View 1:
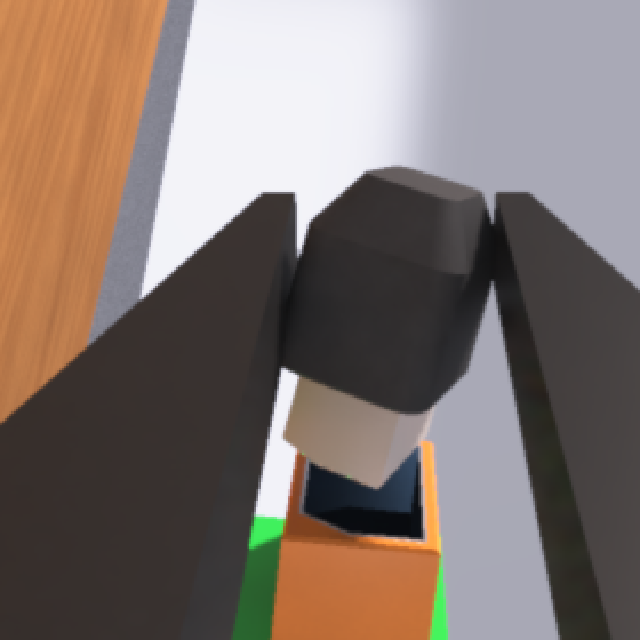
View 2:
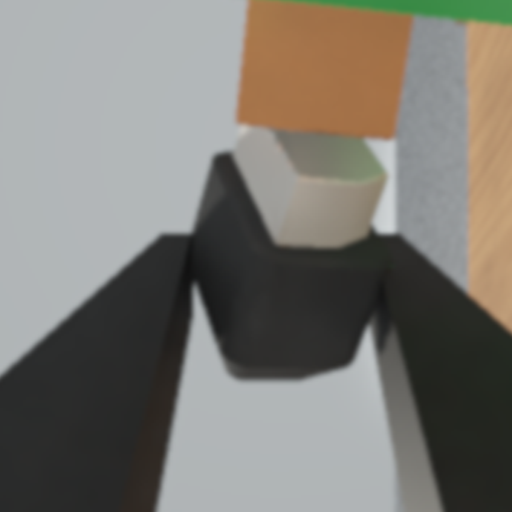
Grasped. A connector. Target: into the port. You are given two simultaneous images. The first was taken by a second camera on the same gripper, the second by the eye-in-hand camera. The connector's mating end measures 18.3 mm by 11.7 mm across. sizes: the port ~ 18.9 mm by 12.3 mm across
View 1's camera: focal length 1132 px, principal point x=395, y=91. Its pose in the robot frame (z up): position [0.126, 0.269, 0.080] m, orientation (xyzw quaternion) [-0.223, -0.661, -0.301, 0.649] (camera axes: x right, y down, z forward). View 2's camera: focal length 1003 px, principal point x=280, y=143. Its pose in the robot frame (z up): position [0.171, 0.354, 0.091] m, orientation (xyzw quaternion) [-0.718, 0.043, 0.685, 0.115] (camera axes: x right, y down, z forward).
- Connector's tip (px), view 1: x=353, y=442
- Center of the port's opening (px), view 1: x=364, y=484
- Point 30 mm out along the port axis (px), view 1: x=395, y=215
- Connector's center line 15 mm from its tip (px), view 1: x=390, y=308
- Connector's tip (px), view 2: x=321, y=138
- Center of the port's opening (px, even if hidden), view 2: x=311, y=100
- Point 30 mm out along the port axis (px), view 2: x=280, y=340
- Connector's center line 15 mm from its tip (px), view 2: x=285, y=249
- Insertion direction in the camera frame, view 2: [0.11, -0.93, -0.34]
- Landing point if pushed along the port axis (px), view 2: x=326, y=100
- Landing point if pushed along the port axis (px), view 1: x=348, y=480
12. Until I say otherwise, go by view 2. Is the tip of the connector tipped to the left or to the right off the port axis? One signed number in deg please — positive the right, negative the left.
10
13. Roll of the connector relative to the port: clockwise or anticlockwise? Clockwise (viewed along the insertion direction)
Clockwise
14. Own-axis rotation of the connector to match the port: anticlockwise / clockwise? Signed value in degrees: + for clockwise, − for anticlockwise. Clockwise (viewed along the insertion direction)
-19
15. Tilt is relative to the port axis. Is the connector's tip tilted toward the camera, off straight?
Yes.
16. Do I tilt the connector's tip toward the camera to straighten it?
No.
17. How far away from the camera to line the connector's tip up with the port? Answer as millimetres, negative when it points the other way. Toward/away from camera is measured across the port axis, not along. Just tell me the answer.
-0.6
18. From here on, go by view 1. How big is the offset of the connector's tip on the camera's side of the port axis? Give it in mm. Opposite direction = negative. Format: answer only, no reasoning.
-0.5
